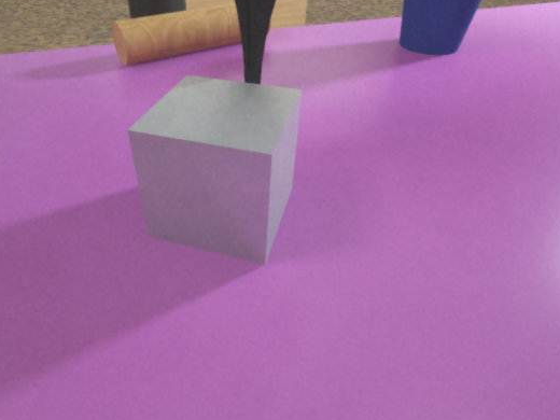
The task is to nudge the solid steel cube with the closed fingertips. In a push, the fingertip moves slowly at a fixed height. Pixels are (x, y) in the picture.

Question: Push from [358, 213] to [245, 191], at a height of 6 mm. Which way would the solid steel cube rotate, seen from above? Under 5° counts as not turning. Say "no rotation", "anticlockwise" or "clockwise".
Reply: anticlockwise
